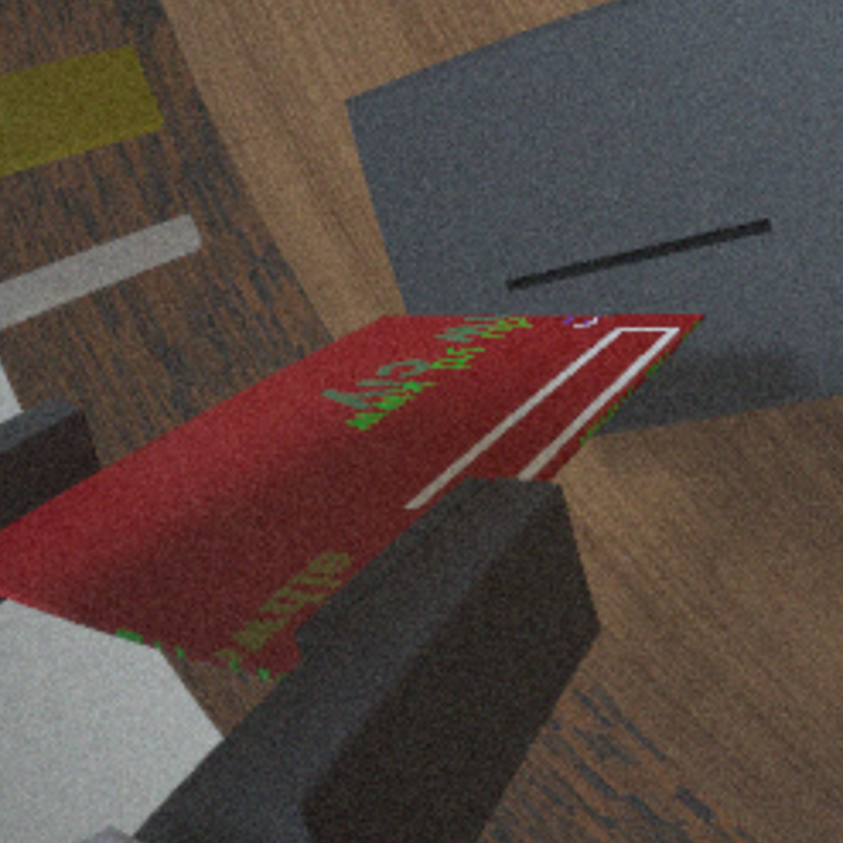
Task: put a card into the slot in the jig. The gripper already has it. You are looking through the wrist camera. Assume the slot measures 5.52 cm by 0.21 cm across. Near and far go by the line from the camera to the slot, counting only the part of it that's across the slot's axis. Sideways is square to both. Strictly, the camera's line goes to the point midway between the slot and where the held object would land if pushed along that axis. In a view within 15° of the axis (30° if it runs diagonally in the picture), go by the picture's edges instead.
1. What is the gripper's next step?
Swing the card's rear end 6 degrees farther from the camera, pivoting on its tip. Twist it 11 degrees counterclockwise, as seen from its rear end. Then guide it straight in.

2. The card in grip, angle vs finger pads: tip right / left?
Left
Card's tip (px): [533, 318]
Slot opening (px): [627, 258]
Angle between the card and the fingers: 6 degrees
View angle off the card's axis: 32 degrees
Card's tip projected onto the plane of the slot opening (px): [626, 258]
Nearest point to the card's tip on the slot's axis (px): [534, 318]
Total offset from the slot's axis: 0.3 mm
